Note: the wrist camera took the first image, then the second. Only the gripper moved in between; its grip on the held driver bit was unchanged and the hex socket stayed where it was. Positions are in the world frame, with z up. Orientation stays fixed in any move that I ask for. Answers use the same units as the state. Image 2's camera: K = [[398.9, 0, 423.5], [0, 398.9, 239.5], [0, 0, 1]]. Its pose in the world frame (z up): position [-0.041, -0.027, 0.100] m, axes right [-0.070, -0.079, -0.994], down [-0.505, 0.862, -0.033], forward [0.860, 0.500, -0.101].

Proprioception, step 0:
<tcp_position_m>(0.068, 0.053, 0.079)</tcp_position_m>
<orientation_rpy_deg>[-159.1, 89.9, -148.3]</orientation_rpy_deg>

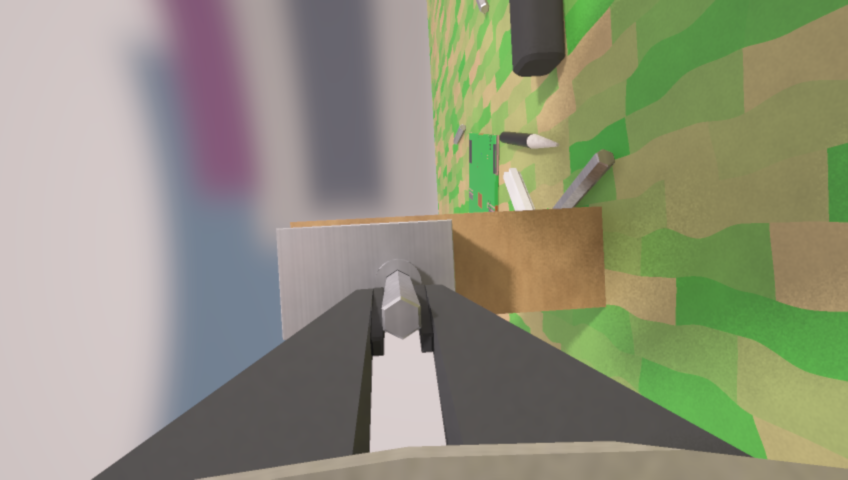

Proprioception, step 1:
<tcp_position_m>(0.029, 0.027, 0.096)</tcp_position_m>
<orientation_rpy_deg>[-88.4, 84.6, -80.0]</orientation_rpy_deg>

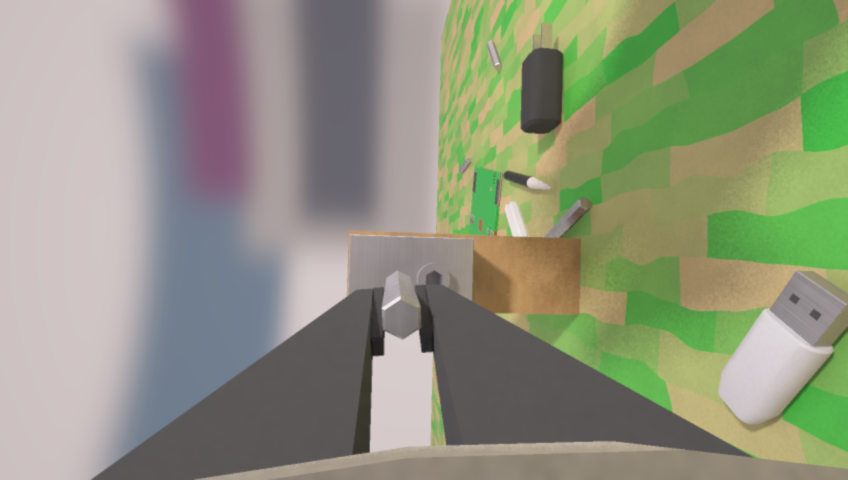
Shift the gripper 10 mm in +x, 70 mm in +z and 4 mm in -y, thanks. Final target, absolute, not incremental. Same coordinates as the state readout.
(0.039, 0.023, 0.166)
